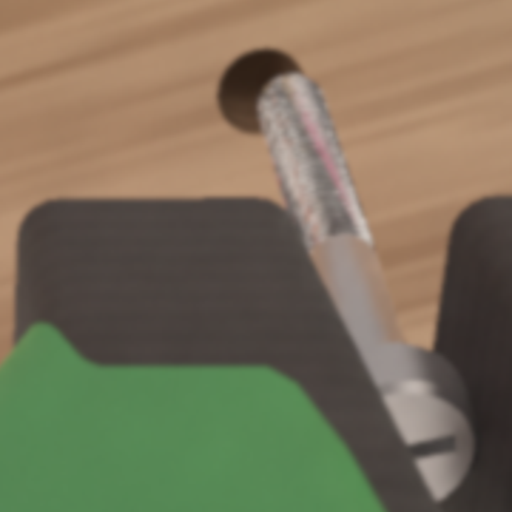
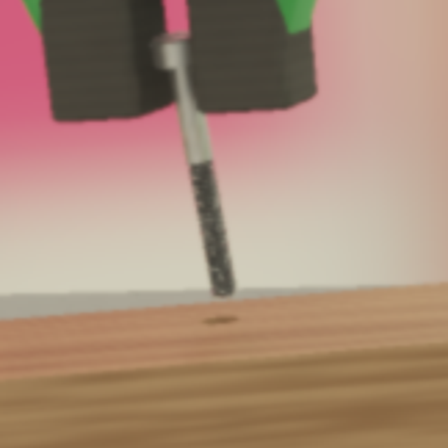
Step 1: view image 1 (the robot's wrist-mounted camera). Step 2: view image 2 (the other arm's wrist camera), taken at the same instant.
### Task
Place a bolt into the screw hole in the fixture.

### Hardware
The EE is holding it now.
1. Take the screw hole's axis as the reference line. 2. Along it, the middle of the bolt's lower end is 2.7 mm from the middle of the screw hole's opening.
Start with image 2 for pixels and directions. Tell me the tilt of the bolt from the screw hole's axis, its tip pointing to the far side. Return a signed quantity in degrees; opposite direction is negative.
7.0
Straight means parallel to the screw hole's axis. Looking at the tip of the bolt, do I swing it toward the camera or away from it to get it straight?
Toward
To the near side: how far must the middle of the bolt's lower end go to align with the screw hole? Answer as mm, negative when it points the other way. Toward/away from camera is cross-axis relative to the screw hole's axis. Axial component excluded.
0
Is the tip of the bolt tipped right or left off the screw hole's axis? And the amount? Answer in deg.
right, 4.9 degrees
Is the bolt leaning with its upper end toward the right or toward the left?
Its upper end is leaning toward the left.
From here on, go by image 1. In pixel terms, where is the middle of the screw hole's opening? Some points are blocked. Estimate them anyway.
[261, 91]
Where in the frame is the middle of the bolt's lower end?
[290, 103]
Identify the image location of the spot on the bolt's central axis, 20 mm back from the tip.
[361, 337]
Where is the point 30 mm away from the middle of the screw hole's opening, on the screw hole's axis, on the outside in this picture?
[422, 358]
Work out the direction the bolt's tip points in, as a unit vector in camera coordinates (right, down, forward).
[0.03, -0.60, 0.80]
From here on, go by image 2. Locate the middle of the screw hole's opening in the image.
[219, 320]
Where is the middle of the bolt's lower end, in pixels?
[224, 294]
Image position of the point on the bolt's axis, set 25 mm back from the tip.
[181, 60]
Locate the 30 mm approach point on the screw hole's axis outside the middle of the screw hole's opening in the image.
[191, 32]
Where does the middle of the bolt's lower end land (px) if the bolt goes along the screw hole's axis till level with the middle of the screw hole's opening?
[227, 319]
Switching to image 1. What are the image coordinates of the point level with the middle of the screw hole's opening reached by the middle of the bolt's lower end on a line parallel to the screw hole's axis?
[279, 85]
